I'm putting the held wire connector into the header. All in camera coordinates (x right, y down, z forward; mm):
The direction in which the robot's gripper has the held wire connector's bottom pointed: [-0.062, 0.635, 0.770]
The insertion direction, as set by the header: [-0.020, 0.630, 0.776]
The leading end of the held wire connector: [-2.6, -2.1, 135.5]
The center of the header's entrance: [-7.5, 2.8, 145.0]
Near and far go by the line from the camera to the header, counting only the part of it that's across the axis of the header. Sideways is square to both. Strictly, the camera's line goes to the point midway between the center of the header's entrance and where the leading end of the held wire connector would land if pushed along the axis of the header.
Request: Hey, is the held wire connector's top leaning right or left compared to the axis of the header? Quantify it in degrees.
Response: 2° right
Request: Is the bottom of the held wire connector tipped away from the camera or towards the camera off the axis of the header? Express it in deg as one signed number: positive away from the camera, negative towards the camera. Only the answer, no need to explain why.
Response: 0
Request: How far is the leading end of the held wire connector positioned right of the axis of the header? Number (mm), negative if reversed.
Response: 4.5
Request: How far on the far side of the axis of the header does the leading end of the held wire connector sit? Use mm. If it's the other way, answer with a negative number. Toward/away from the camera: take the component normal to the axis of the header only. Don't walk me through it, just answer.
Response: -2.3
